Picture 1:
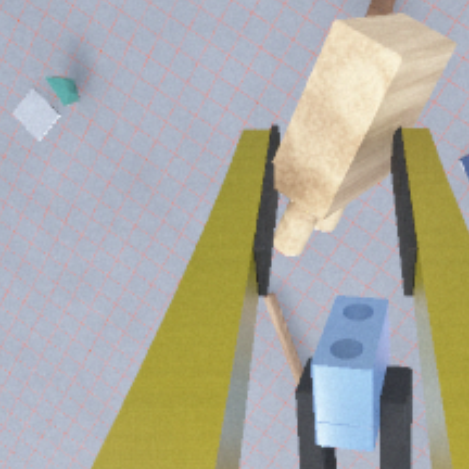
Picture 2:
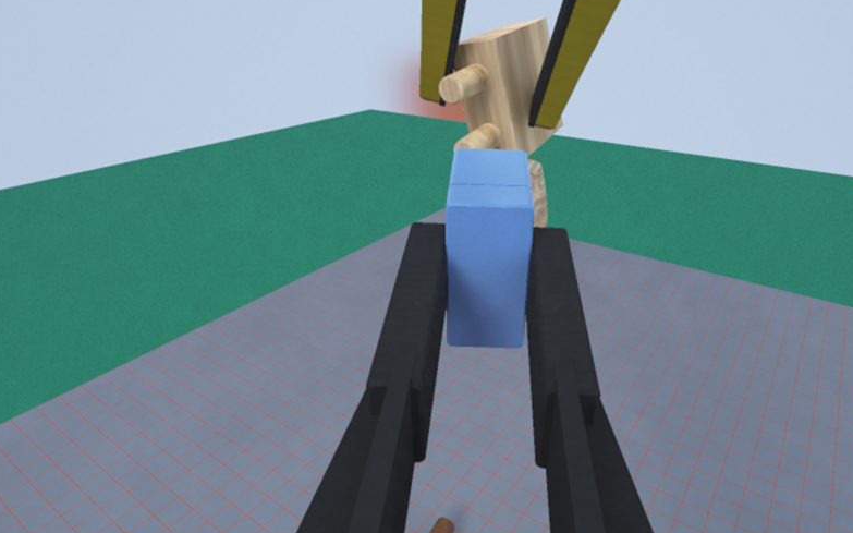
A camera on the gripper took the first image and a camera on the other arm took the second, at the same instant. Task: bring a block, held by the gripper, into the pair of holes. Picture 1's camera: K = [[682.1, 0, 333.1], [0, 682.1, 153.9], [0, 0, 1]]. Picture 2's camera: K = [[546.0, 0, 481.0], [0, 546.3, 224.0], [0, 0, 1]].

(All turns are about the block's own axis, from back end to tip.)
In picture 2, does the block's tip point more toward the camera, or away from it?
Toward
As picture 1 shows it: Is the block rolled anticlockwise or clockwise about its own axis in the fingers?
Clockwise
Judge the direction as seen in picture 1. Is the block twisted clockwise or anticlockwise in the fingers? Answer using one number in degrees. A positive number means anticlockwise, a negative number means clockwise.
-28
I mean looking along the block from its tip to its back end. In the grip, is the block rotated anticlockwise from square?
Yes
